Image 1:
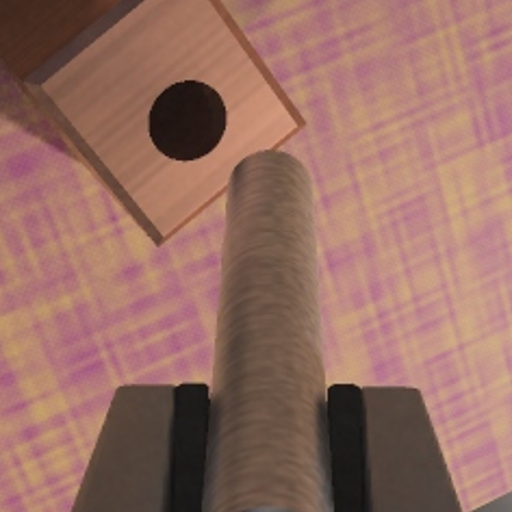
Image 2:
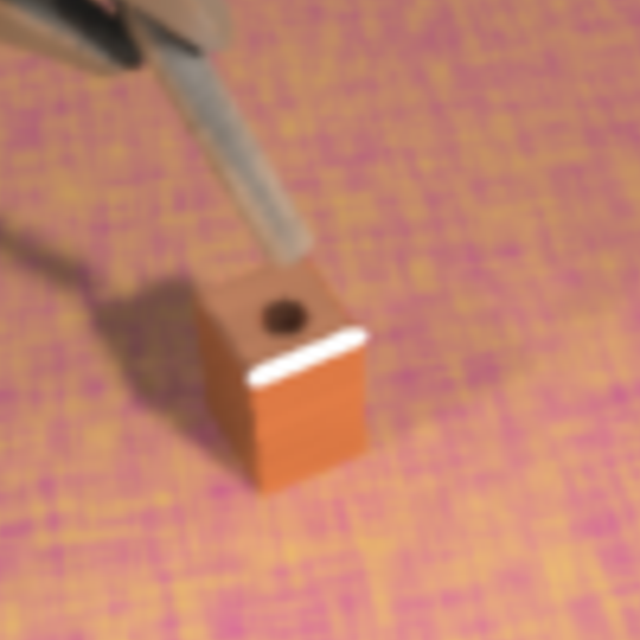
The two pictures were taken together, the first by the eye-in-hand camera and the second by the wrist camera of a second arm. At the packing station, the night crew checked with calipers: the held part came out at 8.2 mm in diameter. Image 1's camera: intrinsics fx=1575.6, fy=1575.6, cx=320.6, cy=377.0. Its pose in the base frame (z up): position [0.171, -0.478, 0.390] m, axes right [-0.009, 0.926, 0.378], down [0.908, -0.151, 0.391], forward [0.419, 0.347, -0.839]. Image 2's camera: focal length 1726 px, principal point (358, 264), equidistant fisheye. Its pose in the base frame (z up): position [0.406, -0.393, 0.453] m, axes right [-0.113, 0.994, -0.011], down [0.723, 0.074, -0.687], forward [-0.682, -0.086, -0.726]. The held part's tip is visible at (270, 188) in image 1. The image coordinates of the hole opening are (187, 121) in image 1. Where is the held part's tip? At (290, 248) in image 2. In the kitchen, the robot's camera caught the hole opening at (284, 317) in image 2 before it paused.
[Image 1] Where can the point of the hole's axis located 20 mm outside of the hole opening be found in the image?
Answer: (253, 175)
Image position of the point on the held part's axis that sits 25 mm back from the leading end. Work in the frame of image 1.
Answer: (269, 292)
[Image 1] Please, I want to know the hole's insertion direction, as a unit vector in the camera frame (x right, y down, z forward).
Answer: [-0.38, -0.39, 0.84]
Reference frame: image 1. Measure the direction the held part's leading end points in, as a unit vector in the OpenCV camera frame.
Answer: [-0.03, -0.45, 0.89]
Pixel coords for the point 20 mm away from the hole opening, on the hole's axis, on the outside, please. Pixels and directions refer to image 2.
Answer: (278, 234)
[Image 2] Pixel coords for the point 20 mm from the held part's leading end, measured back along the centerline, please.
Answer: (239, 162)
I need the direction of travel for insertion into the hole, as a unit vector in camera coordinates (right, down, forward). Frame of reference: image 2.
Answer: [0.01, 0.69, 0.73]
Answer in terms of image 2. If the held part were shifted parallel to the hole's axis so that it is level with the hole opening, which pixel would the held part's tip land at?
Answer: (295, 327)
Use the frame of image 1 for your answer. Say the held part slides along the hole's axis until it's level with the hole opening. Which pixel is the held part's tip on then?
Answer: (207, 136)
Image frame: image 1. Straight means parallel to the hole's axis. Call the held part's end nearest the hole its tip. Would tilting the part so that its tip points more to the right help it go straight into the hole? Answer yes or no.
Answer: no
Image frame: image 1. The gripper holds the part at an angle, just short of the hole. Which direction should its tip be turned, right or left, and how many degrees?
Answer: Left, 21 degrees
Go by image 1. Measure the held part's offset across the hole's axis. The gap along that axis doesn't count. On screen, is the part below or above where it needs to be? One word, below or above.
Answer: below
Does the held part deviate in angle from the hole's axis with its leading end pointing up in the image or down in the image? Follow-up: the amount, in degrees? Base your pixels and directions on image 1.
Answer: 1° up
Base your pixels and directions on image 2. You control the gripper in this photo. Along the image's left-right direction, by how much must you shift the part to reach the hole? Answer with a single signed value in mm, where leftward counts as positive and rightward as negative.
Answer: +1.7 mm
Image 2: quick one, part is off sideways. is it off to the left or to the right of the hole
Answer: to the right
